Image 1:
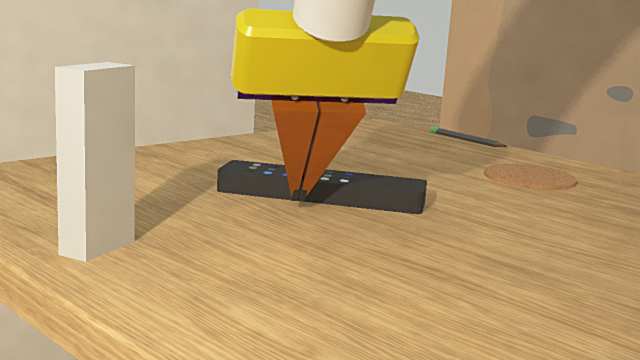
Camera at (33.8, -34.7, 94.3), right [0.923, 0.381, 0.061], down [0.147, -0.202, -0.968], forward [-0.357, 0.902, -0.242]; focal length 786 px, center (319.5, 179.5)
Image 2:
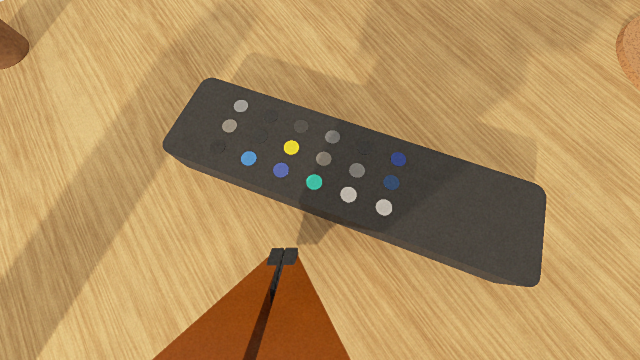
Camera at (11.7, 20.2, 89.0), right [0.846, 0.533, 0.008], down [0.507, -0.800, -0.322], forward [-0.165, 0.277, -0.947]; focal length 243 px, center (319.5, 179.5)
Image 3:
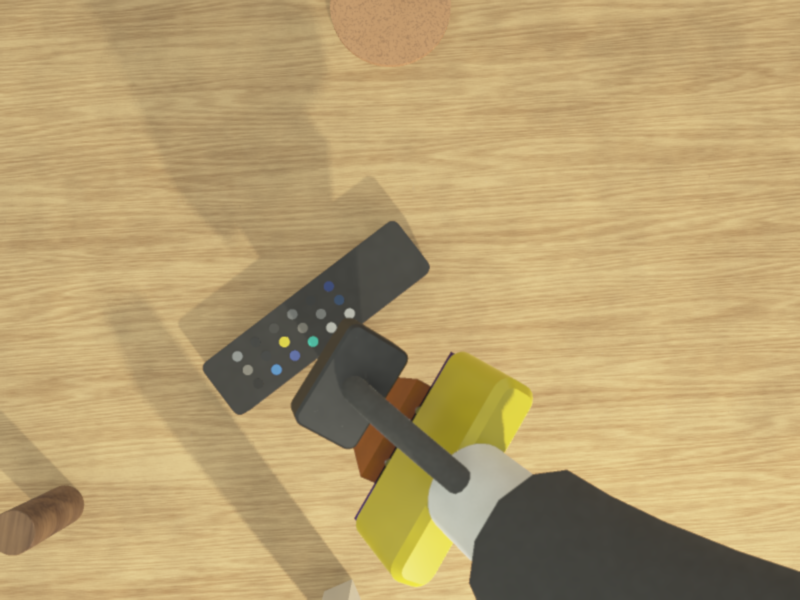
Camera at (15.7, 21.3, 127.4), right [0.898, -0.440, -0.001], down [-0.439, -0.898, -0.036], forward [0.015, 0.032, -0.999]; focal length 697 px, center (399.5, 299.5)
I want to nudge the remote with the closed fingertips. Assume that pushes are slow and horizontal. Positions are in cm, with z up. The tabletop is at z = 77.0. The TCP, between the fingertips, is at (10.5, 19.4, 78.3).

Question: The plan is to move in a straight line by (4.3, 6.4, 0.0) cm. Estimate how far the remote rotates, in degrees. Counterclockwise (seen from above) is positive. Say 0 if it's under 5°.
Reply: 20

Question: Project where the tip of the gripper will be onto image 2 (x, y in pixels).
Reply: (441, 191)

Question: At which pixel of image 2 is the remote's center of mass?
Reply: (346, 174)

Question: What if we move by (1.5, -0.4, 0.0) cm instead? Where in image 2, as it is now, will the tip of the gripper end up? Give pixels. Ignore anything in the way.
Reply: (310, 293)
